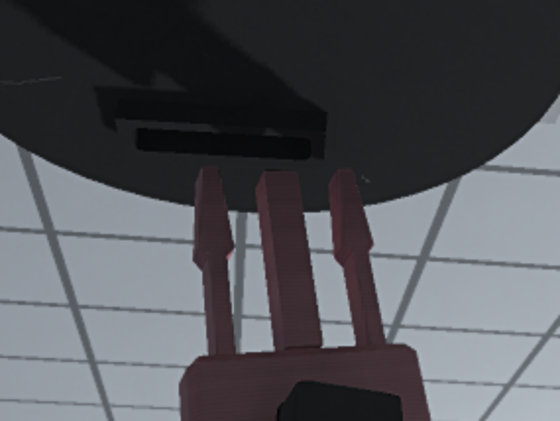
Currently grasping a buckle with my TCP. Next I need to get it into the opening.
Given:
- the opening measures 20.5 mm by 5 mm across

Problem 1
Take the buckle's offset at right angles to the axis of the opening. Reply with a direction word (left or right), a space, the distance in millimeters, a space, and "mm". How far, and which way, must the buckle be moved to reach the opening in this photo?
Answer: left 6.4 mm
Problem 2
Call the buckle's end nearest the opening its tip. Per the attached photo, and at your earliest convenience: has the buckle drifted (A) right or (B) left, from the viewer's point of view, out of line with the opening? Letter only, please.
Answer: A
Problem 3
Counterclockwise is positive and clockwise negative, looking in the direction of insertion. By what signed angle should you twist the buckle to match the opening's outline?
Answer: +14.1°
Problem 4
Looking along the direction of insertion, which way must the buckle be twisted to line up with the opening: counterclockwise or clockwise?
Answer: counterclockwise
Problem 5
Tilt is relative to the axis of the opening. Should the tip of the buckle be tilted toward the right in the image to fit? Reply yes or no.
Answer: yes
